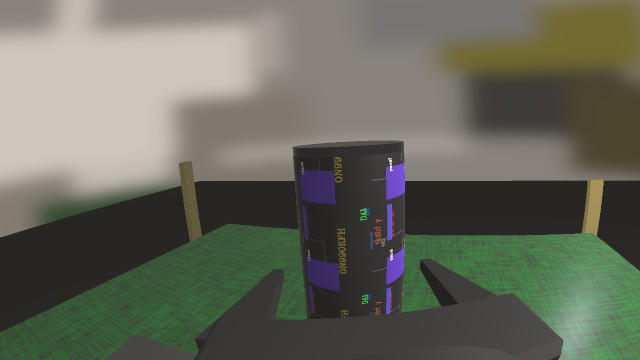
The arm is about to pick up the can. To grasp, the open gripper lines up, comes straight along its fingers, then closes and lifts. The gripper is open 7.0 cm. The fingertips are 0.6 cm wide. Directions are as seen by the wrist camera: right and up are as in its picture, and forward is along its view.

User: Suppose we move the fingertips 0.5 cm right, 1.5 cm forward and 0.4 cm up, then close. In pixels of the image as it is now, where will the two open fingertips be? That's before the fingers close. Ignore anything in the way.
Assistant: (295, 257) and (419, 248)

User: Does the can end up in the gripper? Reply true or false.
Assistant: false

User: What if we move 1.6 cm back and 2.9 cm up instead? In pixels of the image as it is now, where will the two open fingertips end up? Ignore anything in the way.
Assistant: (278, 221) and (433, 211)

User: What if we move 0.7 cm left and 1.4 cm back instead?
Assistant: (264, 281) and (414, 272)

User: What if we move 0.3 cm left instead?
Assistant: (277, 273) and (414, 264)

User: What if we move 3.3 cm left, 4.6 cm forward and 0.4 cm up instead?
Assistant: (243, 244) and (349, 240)
